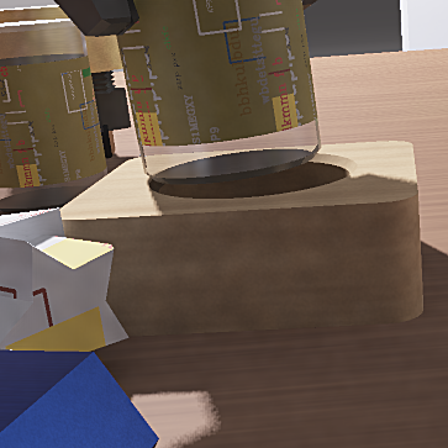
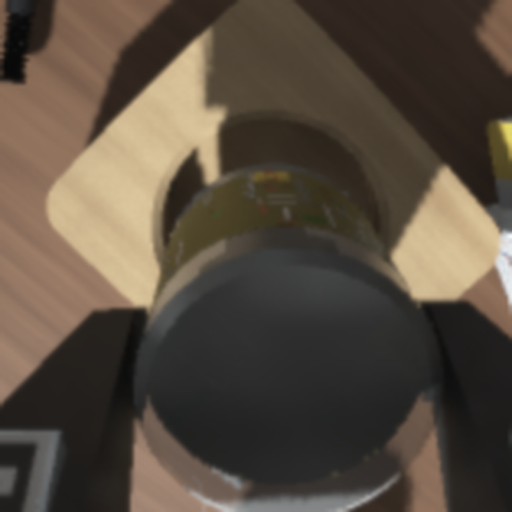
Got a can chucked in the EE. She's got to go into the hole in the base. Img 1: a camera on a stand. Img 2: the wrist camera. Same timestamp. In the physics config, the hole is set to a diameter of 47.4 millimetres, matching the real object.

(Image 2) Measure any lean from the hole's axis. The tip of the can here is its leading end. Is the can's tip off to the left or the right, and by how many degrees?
The left, 2°
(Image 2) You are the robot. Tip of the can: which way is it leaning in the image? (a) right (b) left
b
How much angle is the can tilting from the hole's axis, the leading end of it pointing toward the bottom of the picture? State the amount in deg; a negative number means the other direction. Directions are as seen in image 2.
-3
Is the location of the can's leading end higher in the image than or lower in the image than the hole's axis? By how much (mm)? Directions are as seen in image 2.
7.4 mm lower
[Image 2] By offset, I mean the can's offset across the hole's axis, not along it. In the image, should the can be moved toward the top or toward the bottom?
Top
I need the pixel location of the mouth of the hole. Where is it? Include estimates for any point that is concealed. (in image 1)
[254, 173]
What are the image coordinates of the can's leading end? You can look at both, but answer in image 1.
[235, 165]
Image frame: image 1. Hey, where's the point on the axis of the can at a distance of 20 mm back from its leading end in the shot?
[221, 85]
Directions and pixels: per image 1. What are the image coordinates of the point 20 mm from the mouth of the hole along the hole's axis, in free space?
[245, 91]
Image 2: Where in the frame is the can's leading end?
[271, 264]
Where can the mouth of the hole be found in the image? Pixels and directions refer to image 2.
[270, 229]
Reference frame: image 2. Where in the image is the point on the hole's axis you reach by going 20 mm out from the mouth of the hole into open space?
[272, 252]
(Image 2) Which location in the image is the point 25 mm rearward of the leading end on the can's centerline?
[277, 306]
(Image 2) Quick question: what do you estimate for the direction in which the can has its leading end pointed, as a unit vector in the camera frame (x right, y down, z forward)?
[-0.03, -0.41, 0.91]
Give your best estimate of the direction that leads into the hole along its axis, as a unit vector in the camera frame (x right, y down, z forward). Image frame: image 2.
[0.00, -0.37, 0.93]
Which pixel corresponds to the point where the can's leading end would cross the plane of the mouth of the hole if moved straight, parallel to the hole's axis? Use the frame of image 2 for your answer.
[271, 262]
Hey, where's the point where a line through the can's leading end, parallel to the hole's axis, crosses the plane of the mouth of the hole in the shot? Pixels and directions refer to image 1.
[235, 170]
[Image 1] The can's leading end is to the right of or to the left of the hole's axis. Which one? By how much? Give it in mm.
4.6 mm left
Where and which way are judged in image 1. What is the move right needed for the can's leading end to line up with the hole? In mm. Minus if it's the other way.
4.6
